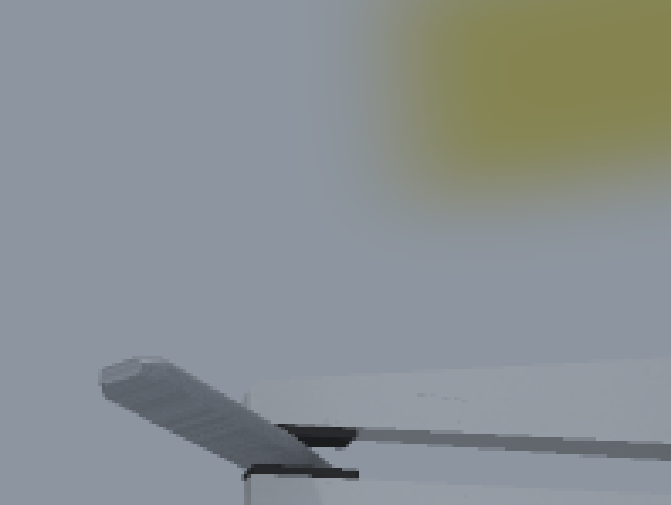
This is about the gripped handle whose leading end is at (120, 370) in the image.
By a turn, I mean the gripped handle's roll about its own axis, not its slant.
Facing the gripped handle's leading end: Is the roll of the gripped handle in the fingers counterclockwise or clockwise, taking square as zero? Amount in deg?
Counterclockwise, 10°

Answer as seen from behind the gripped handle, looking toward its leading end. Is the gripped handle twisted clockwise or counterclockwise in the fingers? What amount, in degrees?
Clockwise, 10°

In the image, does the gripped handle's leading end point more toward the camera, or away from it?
Toward

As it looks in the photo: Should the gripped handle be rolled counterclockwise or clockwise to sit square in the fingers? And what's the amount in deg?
Clockwise, 10°
